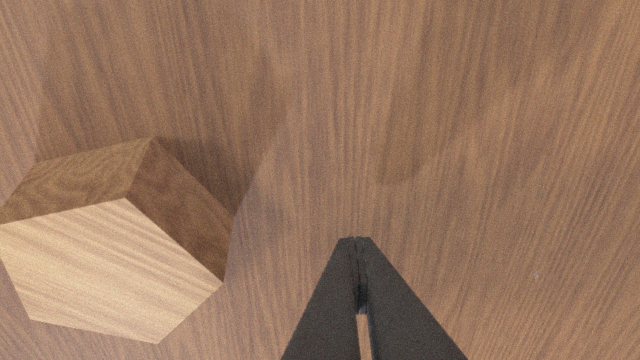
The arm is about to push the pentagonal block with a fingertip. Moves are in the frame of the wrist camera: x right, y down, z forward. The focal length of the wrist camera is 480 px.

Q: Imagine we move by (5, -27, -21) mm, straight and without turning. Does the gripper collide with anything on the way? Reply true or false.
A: false

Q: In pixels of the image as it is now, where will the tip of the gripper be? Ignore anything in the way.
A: (380, 158)
